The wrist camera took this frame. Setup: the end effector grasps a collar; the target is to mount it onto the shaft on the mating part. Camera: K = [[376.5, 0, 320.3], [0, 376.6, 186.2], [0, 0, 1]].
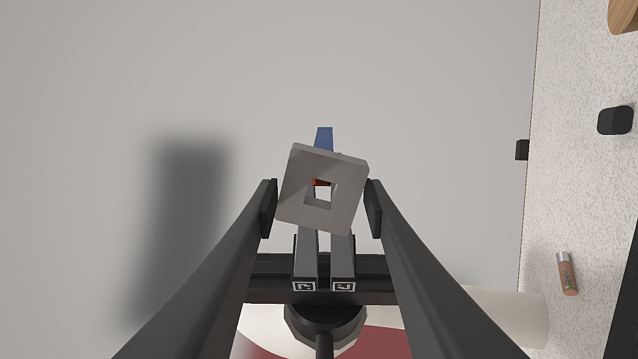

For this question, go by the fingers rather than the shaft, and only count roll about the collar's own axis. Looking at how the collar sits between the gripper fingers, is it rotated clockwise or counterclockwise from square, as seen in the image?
Clockwise

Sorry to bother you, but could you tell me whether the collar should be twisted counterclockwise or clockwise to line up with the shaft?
Counterclockwise

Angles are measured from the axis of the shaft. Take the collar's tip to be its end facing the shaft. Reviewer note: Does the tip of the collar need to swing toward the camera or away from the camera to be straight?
The tip needs to swing 5° away from the camera.

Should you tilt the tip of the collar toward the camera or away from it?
away

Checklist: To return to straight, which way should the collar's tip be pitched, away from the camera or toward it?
The tip should be pitched 5° away from the camera.
